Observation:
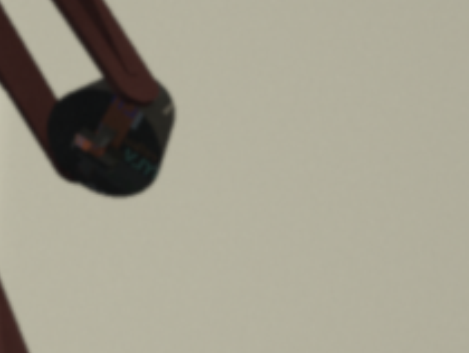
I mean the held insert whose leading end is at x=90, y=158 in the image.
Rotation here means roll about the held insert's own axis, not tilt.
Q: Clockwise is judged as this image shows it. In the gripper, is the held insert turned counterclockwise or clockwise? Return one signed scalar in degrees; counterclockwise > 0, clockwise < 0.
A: 7.6

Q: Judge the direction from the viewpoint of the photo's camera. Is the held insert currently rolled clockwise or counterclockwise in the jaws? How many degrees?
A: counterclockwise, 7.6°
